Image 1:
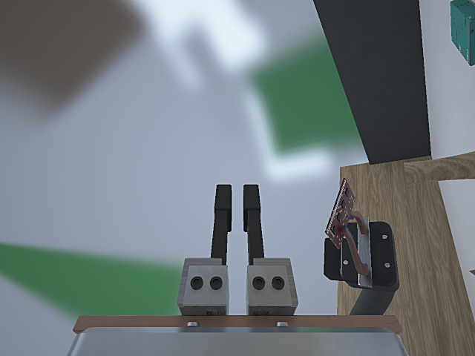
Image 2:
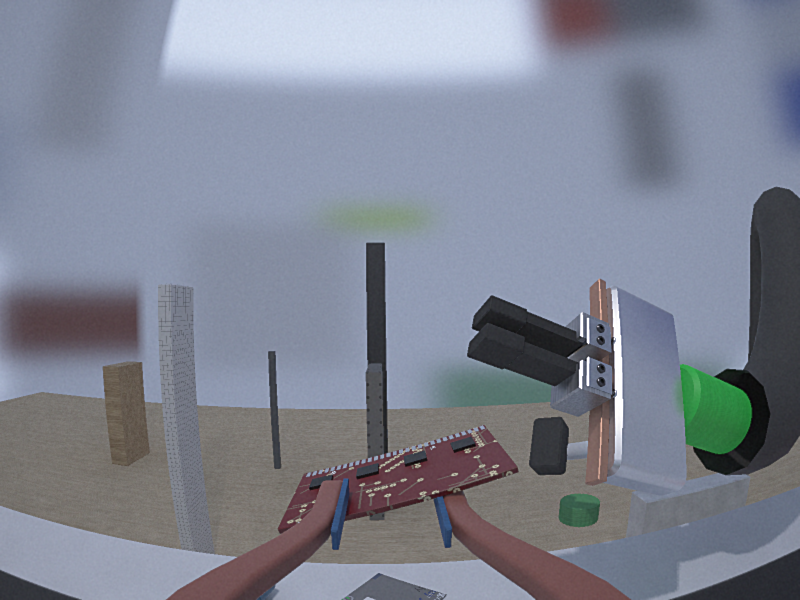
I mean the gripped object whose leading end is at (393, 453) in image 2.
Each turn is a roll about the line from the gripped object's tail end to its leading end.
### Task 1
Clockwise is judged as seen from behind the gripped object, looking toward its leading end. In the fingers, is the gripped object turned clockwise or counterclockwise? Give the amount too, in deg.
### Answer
15° counterclockwise
